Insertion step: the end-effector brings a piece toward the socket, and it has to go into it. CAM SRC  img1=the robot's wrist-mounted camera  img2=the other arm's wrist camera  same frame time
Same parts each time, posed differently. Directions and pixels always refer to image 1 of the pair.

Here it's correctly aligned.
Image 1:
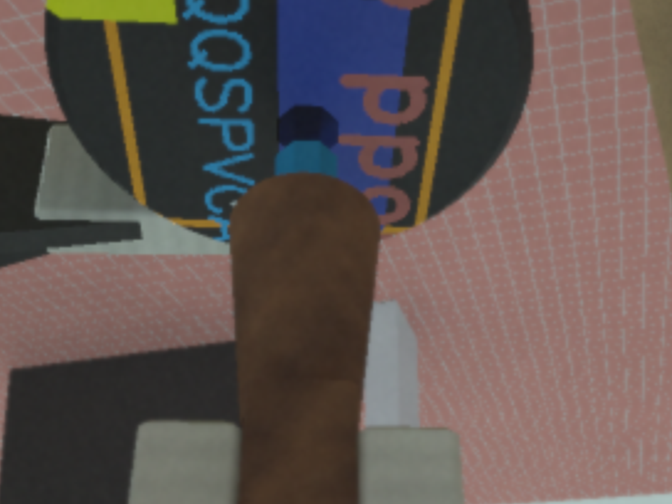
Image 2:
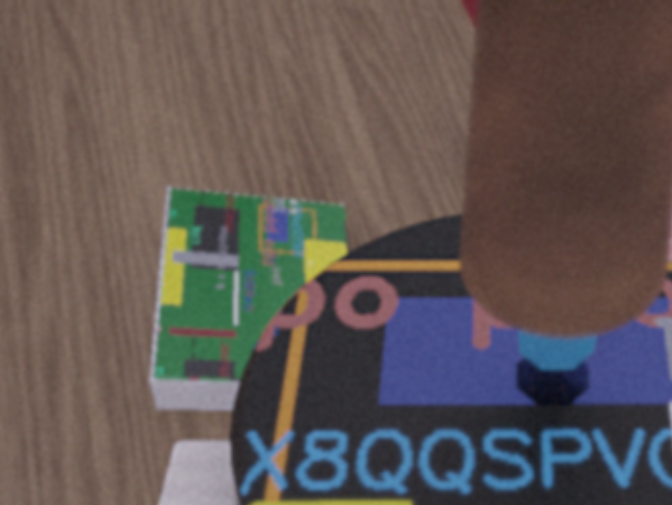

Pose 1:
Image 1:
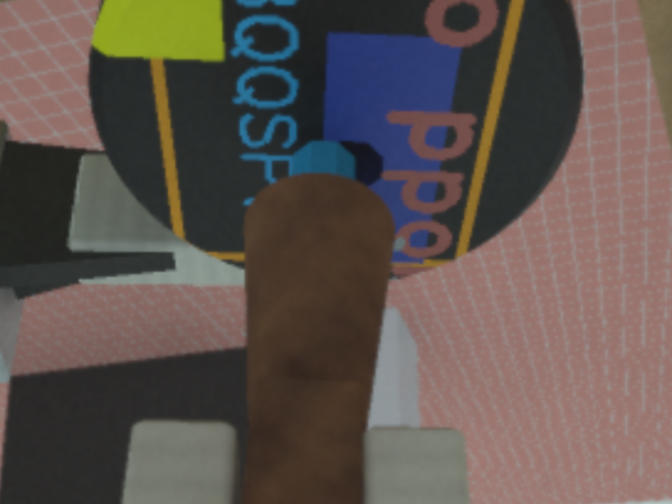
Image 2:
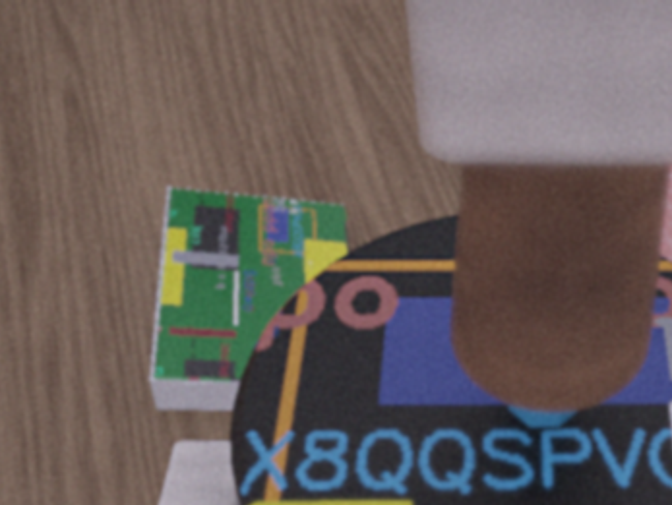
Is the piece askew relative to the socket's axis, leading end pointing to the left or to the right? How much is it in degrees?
2° right
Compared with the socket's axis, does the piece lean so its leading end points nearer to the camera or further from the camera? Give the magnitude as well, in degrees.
0°
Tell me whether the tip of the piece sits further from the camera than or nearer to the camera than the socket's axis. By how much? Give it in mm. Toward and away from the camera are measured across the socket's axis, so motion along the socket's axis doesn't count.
0.9 mm nearer
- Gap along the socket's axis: 0.7 mm

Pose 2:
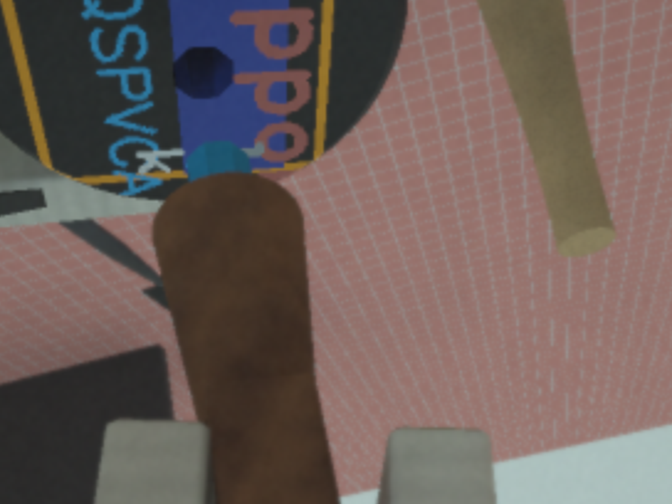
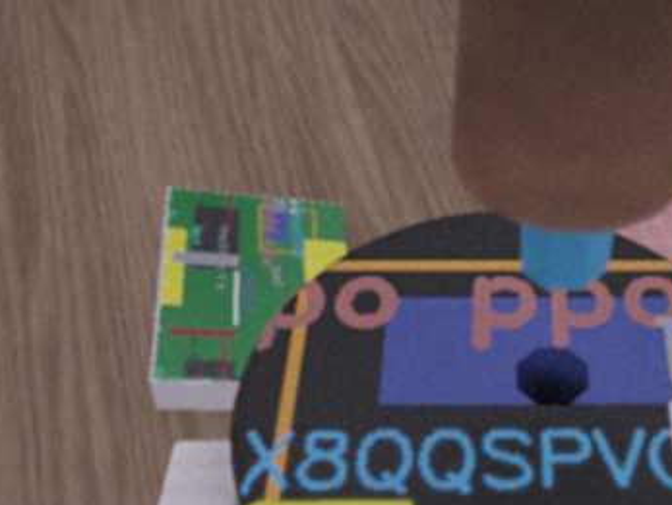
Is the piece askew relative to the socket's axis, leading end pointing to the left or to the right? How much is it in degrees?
0°
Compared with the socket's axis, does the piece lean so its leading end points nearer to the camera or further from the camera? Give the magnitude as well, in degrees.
0°
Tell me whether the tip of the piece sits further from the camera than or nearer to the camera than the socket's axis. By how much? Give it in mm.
0.0 mm
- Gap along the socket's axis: 12.3 mm

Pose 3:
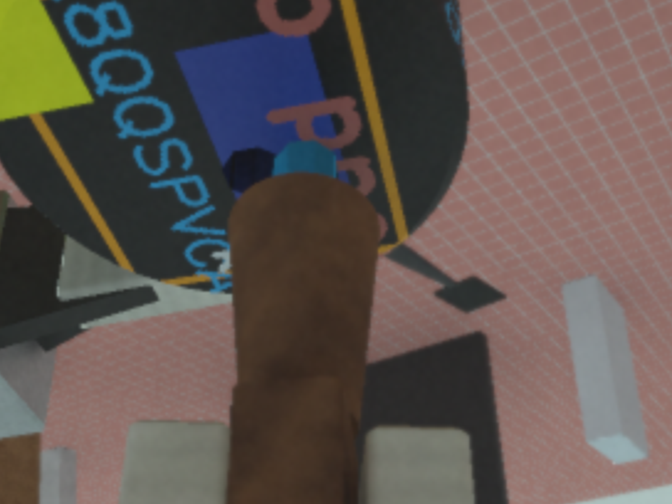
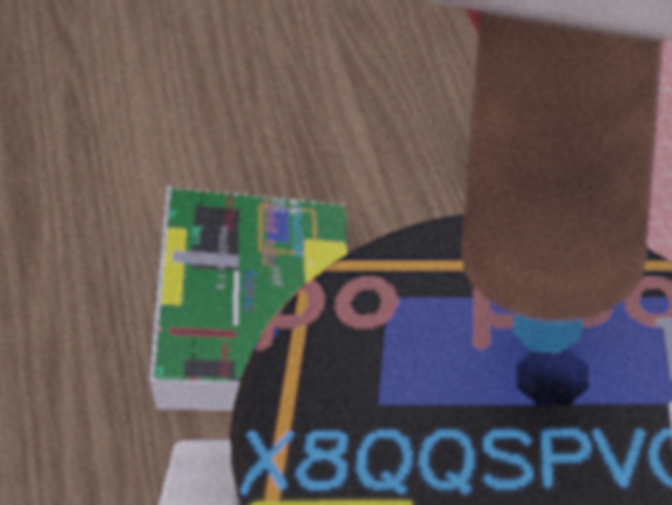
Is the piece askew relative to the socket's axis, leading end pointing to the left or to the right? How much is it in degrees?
0°
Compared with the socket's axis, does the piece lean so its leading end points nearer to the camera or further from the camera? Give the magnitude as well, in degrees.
0°
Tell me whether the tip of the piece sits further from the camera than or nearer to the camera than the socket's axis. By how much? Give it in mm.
1.6 mm nearer
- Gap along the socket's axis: 0.2 mm

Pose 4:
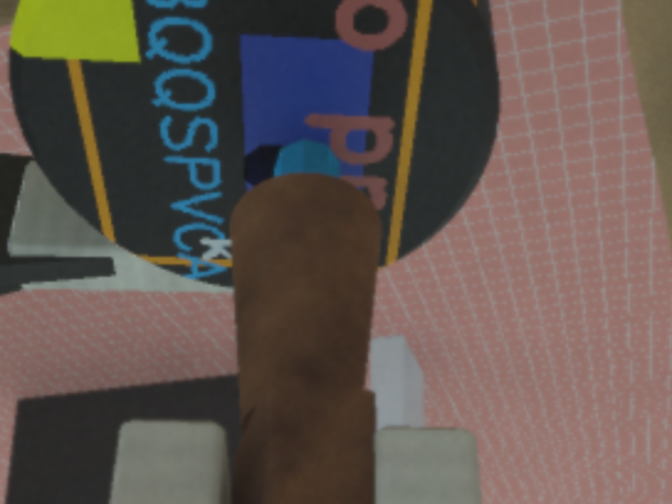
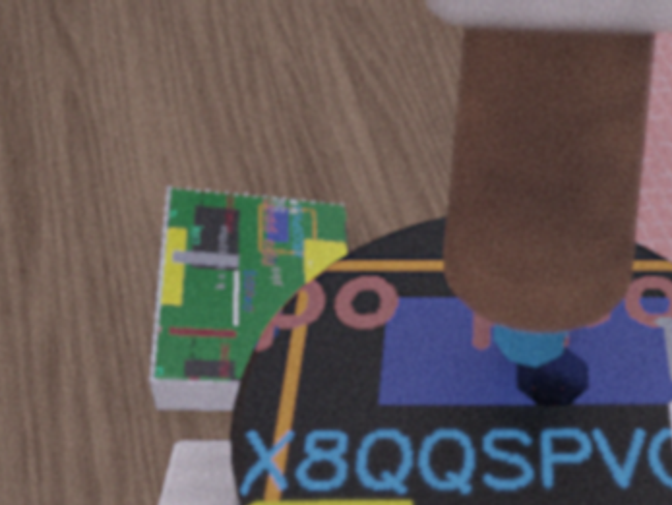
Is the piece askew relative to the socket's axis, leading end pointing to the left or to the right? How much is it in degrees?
1° left
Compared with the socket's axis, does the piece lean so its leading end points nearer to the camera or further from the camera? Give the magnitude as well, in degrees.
2° nearer
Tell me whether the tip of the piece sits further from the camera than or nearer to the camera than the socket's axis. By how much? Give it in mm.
1.8 mm nearer
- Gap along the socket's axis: 0.9 mm
